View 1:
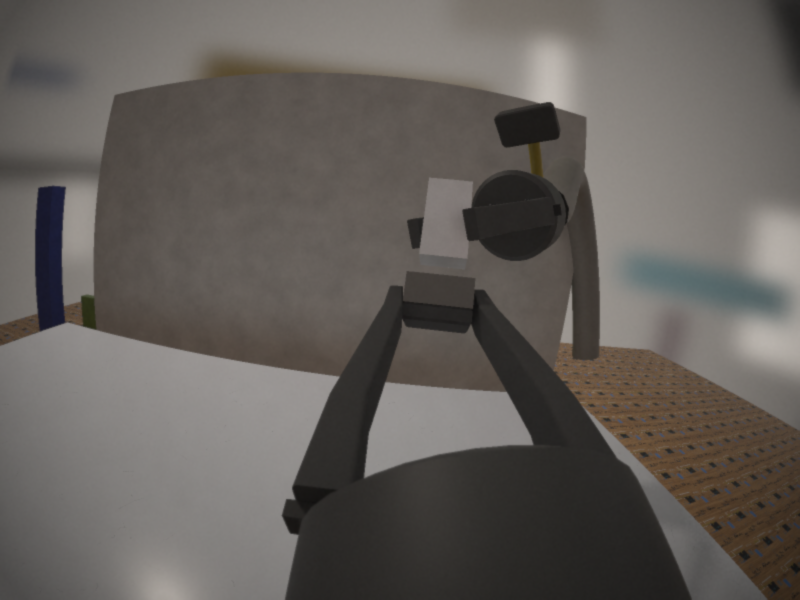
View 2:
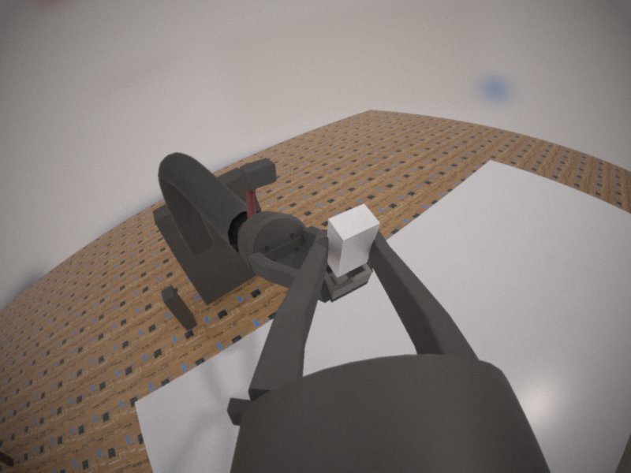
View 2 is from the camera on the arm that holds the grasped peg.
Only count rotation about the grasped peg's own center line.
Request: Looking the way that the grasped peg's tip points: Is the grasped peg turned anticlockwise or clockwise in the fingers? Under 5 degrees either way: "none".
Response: Anticlockwise

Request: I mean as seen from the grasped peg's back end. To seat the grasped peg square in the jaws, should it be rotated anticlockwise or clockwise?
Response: Clockwise

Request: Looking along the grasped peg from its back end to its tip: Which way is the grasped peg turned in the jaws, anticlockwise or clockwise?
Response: Anticlockwise
